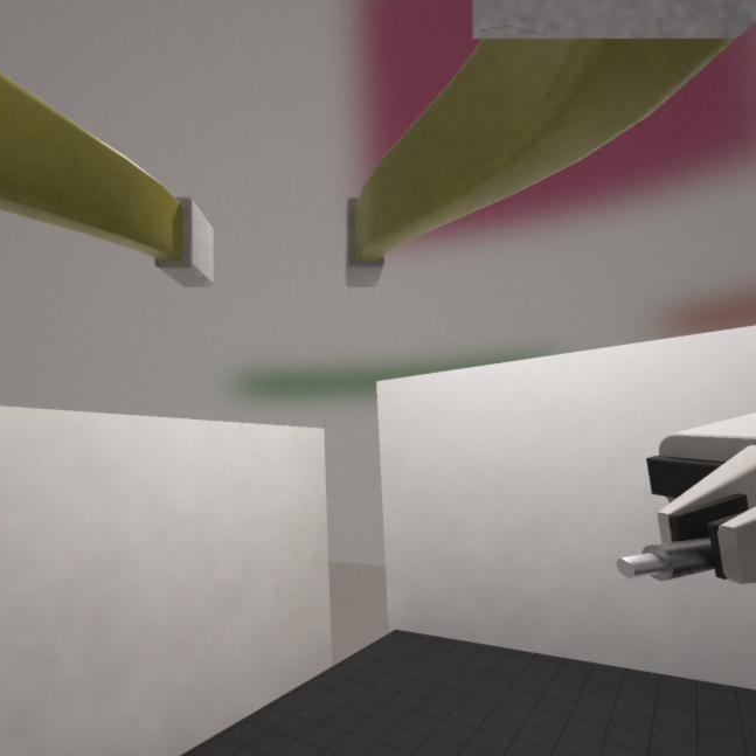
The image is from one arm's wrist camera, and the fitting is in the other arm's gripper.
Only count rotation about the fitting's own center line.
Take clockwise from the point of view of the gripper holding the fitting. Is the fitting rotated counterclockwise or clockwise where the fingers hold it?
counterclockwise

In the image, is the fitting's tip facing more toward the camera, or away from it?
toward

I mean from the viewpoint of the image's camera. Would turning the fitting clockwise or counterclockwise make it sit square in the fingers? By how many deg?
counterclockwise, 16 deg
